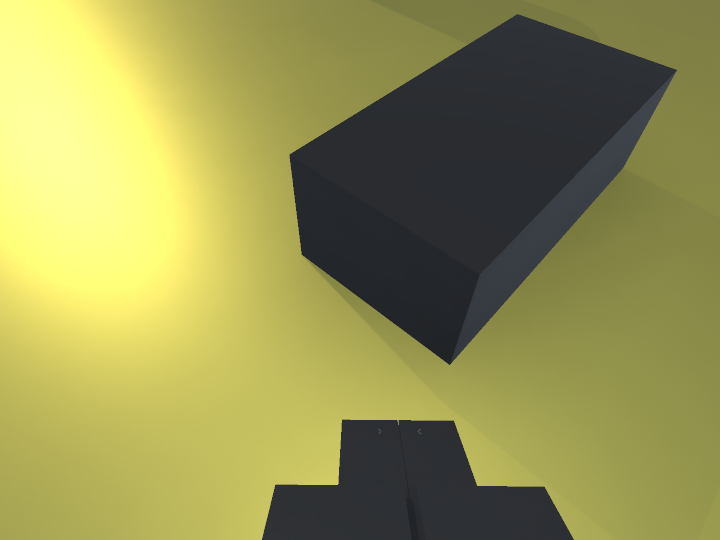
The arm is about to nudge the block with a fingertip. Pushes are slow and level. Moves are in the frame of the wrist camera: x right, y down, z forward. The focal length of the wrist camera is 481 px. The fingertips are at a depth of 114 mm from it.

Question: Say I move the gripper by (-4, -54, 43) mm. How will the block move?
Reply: It slides, and turns clockwise by about 15° (seen from above).

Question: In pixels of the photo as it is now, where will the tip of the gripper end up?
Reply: (372, 246)
